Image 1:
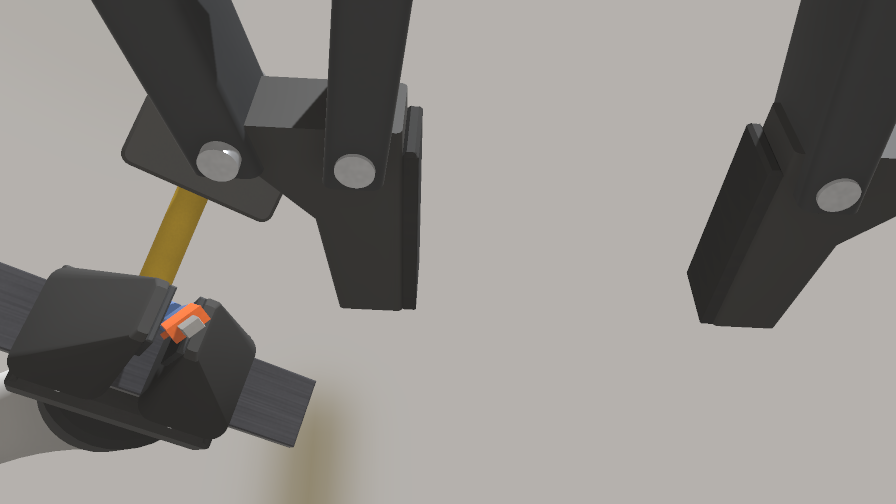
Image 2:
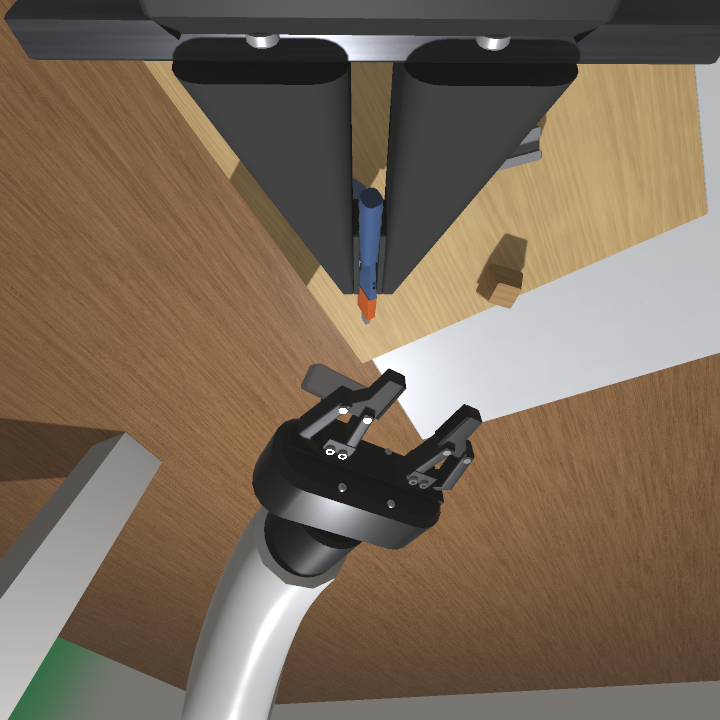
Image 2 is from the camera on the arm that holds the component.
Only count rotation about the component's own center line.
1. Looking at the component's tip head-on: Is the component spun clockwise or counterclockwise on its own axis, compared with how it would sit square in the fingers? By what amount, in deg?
30 deg clockwise
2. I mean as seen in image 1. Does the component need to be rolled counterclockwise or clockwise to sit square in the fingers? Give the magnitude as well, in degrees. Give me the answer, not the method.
30 deg counterclockwise
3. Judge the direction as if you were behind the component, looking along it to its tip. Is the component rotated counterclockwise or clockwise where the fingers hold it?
counterclockwise
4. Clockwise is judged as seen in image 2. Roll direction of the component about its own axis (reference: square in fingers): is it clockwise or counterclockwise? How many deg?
30 deg counterclockwise
